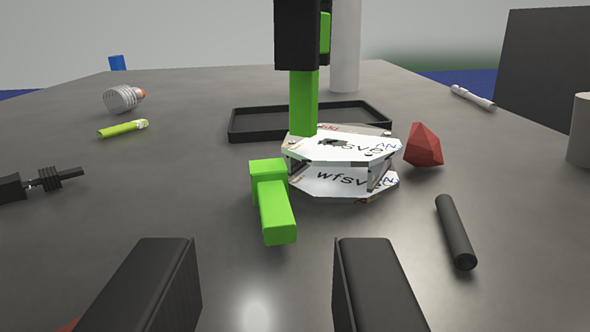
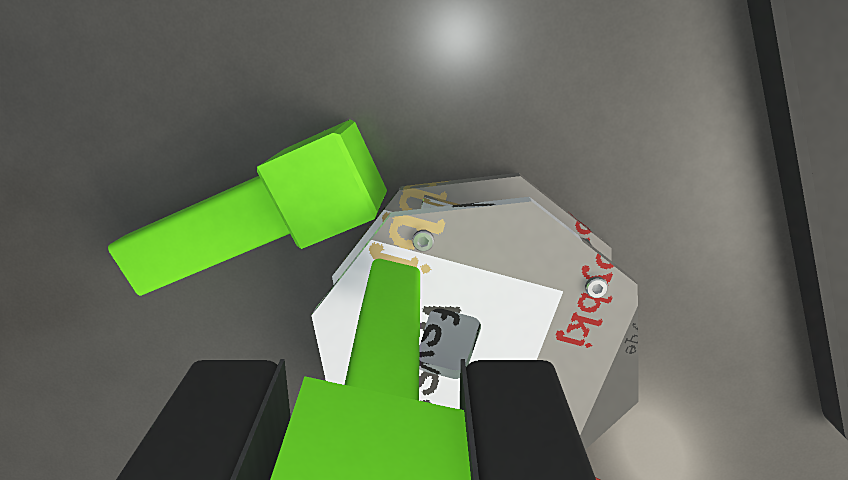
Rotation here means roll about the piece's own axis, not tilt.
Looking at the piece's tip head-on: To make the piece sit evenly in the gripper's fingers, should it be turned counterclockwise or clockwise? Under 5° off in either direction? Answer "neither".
clockwise
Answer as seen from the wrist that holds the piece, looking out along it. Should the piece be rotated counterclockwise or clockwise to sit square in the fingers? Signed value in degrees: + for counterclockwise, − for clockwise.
+14.4
